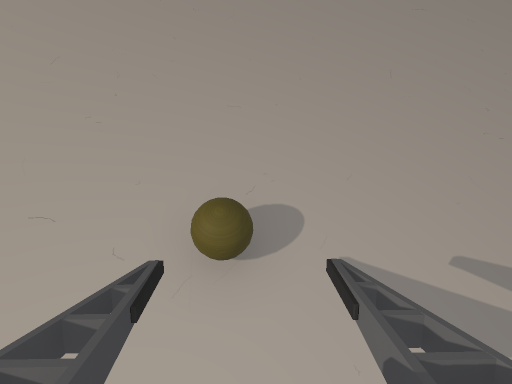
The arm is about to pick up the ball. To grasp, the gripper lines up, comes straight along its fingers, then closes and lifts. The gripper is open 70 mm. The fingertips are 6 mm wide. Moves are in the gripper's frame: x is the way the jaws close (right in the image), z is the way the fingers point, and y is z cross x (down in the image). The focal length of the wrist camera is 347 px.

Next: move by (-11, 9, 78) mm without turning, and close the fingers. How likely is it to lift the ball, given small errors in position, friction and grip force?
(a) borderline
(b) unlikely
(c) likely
a
